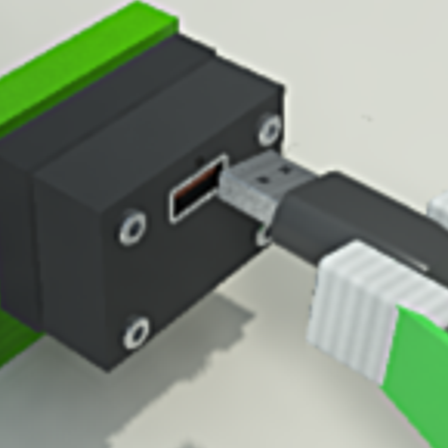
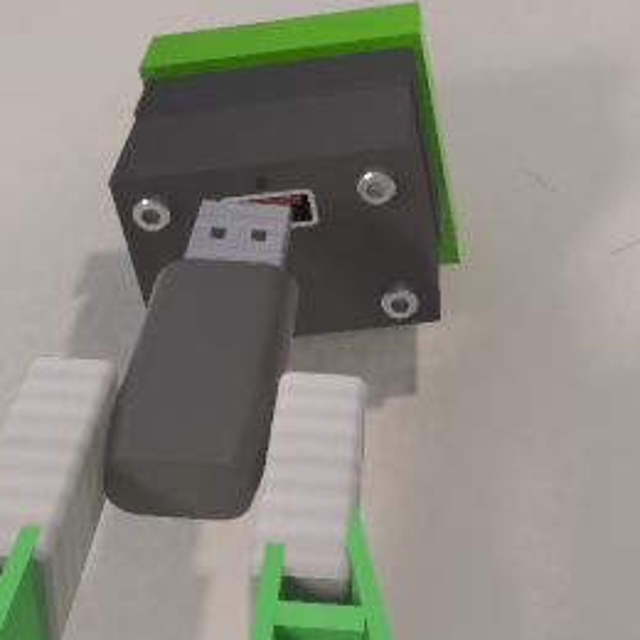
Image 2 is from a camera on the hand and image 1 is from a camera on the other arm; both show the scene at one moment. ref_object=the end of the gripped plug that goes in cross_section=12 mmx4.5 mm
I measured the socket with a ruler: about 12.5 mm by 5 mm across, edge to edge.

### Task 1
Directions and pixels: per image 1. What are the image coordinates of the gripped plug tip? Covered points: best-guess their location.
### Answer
[243, 172]
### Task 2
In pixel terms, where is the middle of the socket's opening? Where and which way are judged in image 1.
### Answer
[198, 188]
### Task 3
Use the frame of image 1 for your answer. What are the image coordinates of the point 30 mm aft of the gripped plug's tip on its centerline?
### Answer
[404, 259]
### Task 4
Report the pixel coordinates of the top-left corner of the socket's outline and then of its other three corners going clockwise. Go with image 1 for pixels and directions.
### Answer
[172, 194], [224, 157], [223, 182], [173, 219]
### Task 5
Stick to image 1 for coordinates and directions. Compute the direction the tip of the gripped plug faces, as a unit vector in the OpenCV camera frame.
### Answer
[-0.74, -0.36, 0.57]
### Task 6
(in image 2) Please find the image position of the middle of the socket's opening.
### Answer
[268, 211]
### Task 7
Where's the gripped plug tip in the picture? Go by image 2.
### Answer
[247, 215]
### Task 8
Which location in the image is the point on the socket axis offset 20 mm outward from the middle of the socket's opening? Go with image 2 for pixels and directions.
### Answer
[246, 327]
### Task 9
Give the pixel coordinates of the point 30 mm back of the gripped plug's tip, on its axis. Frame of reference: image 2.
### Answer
[193, 428]
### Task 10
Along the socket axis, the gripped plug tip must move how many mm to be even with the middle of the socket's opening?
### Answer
9.1 mm
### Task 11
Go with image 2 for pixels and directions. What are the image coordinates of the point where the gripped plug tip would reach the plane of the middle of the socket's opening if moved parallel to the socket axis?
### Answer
[257, 168]
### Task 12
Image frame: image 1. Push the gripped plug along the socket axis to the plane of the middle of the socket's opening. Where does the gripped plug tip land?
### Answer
[198, 149]
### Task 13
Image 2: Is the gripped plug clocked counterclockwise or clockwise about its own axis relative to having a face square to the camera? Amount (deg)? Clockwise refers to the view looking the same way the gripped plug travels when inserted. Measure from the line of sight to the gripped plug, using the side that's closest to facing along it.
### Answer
counterclockwise, 12°
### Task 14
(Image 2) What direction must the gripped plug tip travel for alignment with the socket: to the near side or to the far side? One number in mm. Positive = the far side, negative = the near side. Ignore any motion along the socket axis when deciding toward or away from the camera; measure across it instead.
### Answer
7.1
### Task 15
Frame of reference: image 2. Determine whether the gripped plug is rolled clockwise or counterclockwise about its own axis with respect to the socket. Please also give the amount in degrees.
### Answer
clockwise, 11°
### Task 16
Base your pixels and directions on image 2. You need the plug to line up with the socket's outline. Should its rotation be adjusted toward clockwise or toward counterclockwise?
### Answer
It should be adjusted toward counterclockwise.
